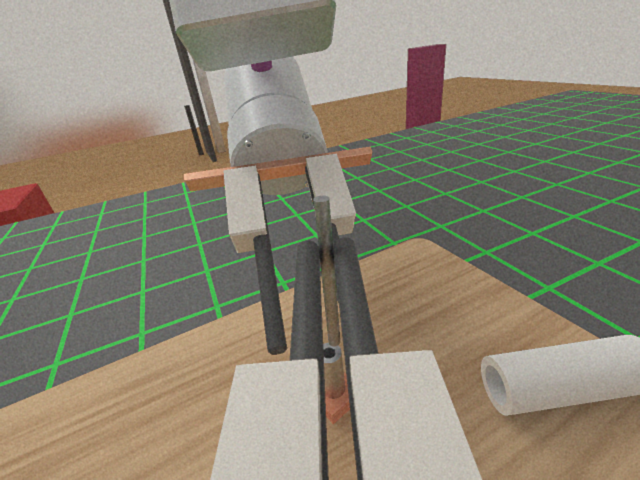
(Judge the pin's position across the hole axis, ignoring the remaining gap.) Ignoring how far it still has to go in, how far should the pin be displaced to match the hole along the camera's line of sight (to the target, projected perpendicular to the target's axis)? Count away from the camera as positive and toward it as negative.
-1.5 mm

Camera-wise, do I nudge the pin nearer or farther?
nearer

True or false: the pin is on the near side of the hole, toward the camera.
False

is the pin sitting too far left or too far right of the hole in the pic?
too far right

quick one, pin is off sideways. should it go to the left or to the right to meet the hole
to the left
